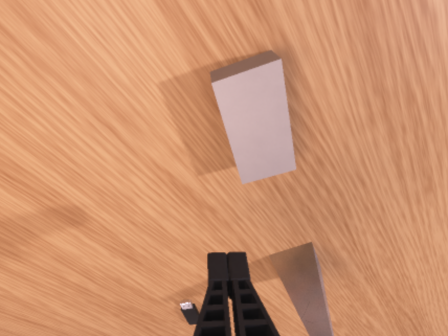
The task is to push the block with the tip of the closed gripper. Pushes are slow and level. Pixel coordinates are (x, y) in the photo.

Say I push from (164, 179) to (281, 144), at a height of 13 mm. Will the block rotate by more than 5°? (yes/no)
yes
